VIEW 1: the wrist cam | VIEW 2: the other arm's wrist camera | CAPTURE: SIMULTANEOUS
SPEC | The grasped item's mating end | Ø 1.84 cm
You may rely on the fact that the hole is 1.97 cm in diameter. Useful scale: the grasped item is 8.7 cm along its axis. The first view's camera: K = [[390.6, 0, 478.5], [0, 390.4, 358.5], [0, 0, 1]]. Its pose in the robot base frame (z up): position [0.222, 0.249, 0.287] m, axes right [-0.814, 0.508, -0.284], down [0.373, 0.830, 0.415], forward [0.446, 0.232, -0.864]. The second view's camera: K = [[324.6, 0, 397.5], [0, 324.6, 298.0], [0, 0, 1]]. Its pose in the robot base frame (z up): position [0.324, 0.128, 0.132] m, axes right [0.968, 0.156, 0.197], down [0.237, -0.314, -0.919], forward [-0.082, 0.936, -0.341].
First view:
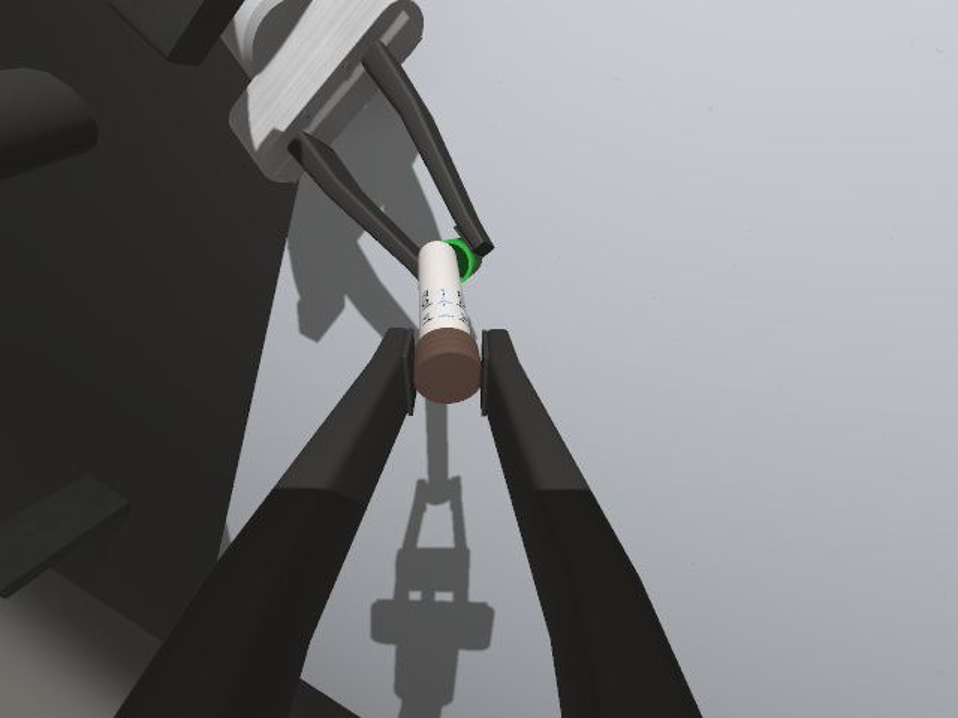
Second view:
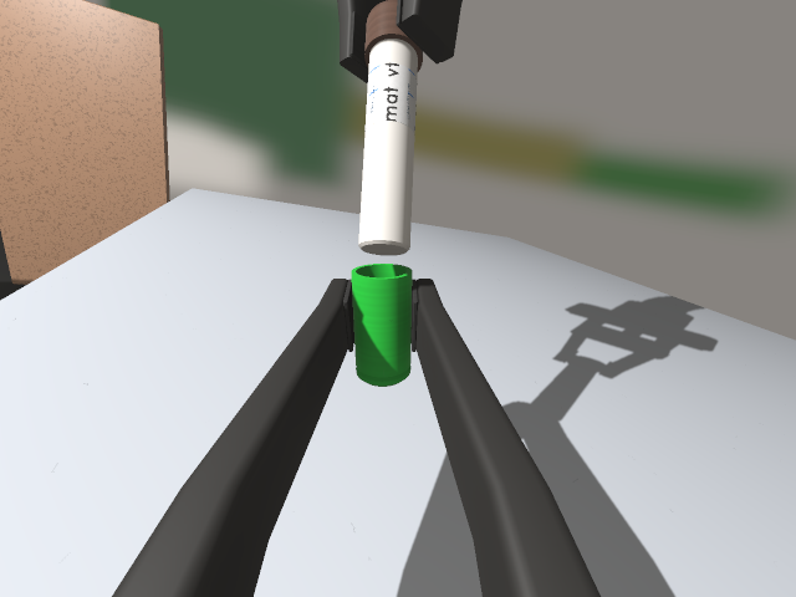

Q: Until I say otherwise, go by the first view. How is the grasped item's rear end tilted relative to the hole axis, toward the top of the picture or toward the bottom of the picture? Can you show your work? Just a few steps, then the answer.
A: Tip at (437, 258)
50 mm back along its center line: (442, 315)
If it were straight, that would be at (406, 268)
The difference has a component of 47.8 px toward the bottom of the picture
At about 2.65 px/mm, that's 47.8 / 2.65 = 18.0 mm
Its rear end leans asin(18.0 / 50) = 21° that way, so its tip points toward the top of the picture
Answer: down

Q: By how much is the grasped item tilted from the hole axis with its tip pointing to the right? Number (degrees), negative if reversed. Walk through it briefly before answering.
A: Tip at (437, 258)
50 mm back along its center line: (442, 315)
If it were straight, that would be at (406, 268)
The difference has a component of 31.1 px to the right
At about 2.58 px/mm, that's 31.1 / 2.58 = 12.1 mm
Its rear end leans asin(12.1 / 50) = 14° that way, so its tip points to the left
Answer: -14

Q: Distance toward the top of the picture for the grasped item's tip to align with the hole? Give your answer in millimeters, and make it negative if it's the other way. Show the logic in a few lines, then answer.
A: Tip at (437, 258), hole at (449, 263)
Gap along the axis ≈ 8.9 mm
Pushed straight in, it lands at (441, 256)
Its miss has a component of 6.5 px toward the top of the picture
Scale that way ≈ 2.02 px/mm
Offset = 6.5 / 2.02 = 3.2 mm
Answer: -3.2
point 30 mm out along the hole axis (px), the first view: (436, 269)
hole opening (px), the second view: (381, 270)
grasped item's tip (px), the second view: (384, 250)
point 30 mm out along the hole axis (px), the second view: (380, 187)
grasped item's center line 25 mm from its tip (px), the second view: (387, 183)
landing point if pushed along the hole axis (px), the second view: (384, 274)
